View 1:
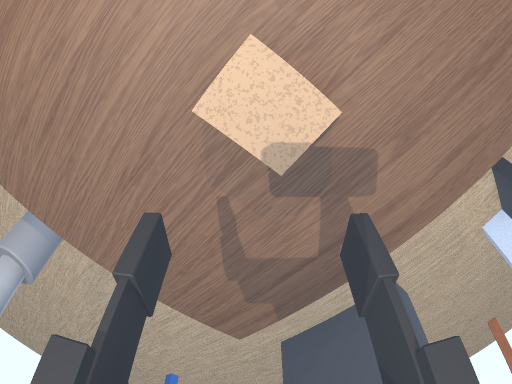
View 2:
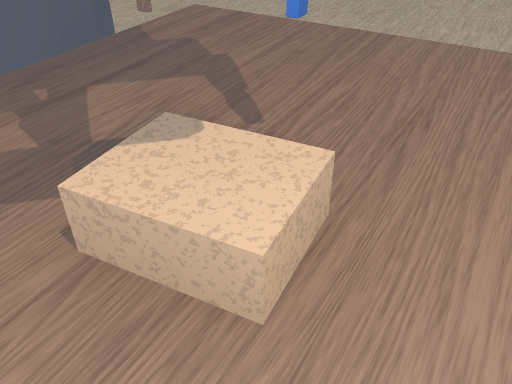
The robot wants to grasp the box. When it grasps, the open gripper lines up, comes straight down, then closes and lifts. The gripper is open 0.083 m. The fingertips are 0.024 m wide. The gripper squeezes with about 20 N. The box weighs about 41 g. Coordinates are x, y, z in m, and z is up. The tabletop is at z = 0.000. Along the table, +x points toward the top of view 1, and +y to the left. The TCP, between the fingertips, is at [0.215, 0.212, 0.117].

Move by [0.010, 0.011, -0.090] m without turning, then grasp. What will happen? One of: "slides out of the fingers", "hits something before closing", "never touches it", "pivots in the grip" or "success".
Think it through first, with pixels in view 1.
Open fingertips: [185, 143] and [298, 143]
Their height above the table: 0.027 m
Way in: a finger hits the box at [312, 130].
Answer: hits something before closing
